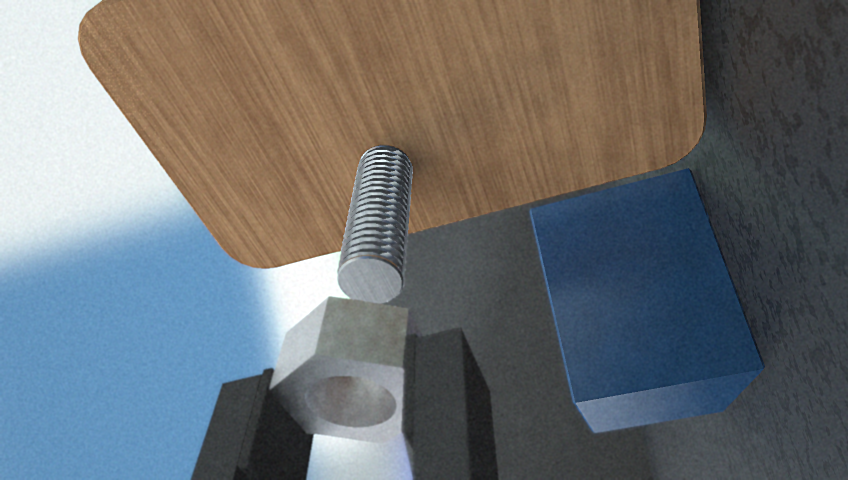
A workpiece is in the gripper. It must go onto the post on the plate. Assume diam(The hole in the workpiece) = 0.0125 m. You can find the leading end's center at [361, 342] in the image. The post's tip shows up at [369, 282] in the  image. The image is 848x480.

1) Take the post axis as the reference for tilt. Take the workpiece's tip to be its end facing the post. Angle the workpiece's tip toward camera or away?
away
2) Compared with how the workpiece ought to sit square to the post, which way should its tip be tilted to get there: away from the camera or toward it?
Away from the camera
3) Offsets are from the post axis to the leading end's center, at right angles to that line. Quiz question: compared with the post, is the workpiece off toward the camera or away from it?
Toward it
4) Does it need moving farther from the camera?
Yes.
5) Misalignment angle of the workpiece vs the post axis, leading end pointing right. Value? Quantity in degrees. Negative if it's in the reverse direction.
1.5
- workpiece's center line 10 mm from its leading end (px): [351, 401]
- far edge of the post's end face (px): [366, 305]
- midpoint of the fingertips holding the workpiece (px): [357, 380]
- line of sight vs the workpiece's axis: 52.6°
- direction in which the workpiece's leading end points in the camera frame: [0.05, -0.66, 0.75]
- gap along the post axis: 15.8 mm
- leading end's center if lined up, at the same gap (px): [360, 354]
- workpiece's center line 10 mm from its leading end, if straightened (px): [353, 400]
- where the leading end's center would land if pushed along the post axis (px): [371, 270]
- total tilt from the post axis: 2.9°
